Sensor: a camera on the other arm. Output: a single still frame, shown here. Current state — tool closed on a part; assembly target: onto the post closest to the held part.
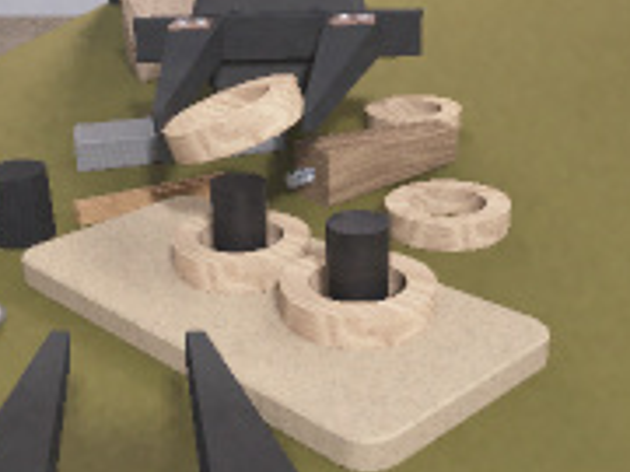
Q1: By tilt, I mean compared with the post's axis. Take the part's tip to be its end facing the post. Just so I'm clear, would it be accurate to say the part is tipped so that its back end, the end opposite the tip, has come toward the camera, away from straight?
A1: No
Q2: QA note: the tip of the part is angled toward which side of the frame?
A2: Right
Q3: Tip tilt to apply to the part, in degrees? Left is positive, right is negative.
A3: +18°
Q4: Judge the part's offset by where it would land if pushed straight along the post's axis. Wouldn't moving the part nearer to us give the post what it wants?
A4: Yes
